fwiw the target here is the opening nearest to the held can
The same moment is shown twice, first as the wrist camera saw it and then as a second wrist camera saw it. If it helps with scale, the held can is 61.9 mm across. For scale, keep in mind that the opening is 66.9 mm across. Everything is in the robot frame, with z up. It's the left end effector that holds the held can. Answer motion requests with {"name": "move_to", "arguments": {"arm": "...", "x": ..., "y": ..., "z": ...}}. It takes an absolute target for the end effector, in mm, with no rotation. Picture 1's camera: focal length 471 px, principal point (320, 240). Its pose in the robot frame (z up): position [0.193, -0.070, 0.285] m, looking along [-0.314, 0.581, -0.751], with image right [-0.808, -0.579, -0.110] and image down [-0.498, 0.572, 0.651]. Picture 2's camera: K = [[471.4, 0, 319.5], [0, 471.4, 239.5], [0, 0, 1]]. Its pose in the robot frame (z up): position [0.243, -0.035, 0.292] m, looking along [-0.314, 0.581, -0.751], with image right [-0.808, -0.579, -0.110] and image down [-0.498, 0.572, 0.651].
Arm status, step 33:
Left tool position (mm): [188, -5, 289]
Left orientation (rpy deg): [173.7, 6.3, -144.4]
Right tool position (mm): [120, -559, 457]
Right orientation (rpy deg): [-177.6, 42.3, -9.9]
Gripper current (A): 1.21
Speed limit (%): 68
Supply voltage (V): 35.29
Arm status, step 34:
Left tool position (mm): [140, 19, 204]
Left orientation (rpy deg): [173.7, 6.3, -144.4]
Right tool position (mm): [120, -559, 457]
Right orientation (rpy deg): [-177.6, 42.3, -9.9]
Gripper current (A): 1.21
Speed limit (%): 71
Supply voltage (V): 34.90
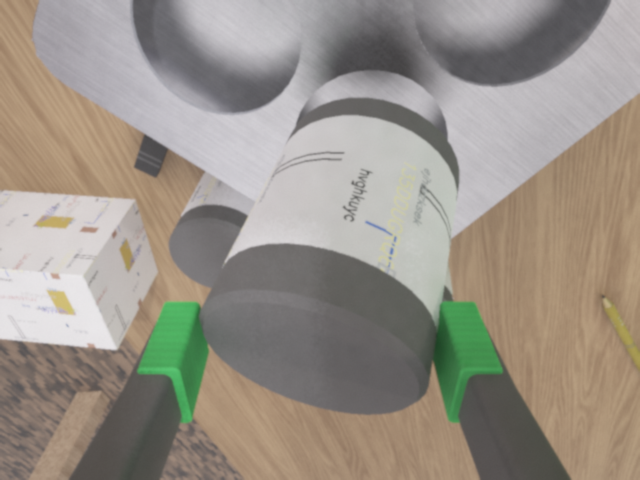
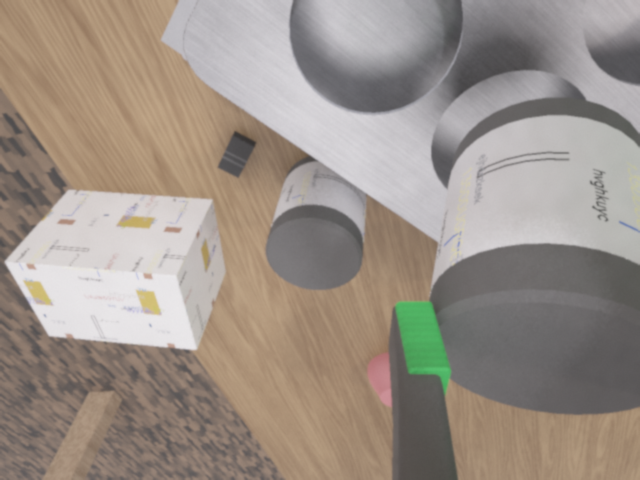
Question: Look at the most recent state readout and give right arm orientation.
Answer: [-177.6, 42.3, -9.9]
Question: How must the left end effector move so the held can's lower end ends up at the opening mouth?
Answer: {"name": "move_to", "arguments": {"arm": "left", "x": 133, "y": 30, "z": 165}}
